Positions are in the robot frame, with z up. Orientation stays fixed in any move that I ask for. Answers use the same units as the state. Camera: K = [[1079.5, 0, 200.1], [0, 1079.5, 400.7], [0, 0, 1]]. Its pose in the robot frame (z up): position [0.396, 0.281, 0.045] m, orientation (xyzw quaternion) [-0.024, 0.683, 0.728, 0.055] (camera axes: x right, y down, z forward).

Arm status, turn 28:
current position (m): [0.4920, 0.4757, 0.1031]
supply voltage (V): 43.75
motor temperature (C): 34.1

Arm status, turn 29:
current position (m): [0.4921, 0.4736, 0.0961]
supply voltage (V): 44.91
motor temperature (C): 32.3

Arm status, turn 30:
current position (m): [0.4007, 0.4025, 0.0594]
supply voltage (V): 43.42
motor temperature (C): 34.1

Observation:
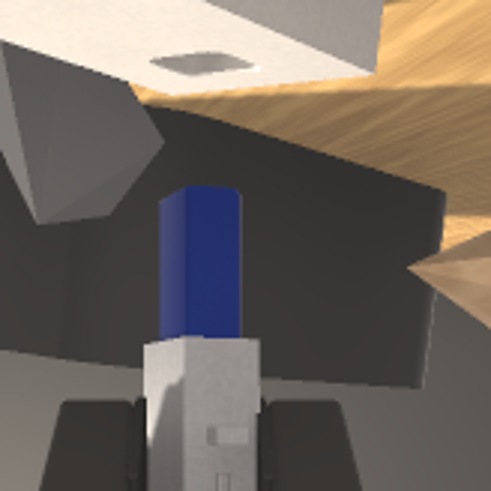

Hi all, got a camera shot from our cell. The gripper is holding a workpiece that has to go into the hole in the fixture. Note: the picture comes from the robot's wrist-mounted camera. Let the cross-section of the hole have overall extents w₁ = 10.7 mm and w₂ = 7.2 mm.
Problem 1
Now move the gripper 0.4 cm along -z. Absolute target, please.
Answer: [0.4007, 0.4025, 0.0554]
